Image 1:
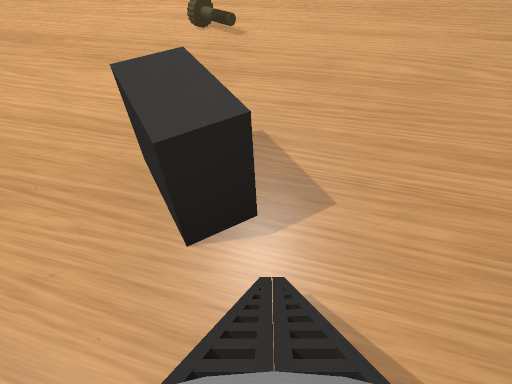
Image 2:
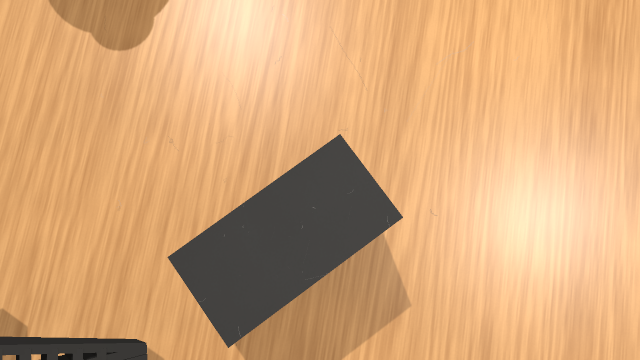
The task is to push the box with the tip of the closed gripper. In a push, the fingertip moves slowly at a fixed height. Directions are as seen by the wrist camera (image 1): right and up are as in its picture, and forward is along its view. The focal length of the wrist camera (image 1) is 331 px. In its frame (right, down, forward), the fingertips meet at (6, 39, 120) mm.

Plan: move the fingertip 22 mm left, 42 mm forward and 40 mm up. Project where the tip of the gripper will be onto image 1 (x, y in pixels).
(222, 188)

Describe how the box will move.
It slides, and turns counterclockwise by about 10° (seen from above).
